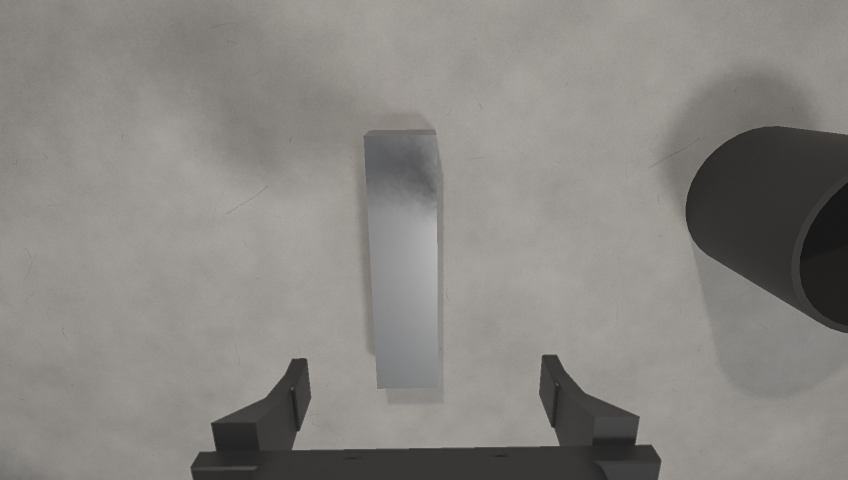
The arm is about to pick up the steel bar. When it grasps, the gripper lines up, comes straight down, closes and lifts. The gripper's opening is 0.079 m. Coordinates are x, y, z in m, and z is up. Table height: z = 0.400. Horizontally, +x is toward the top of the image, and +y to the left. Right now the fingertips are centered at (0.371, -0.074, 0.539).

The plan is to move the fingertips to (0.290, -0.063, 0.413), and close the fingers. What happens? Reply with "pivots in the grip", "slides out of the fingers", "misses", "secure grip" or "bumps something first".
pivots in the grip

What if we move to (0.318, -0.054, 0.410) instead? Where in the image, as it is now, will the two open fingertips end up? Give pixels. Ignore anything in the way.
(329, 328) and (453, 326)

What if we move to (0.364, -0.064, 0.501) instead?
(306, 339) and (493, 336)

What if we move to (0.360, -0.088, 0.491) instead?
(367, 334) and (544, 332)

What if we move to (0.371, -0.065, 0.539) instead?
(284, 378) and (514, 374)

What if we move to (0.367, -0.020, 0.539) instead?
(152, 389) and (381, 385)

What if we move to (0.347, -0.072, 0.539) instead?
(309, 435) and (529, 432)

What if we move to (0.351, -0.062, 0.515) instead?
(297, 385) and (492, 382)
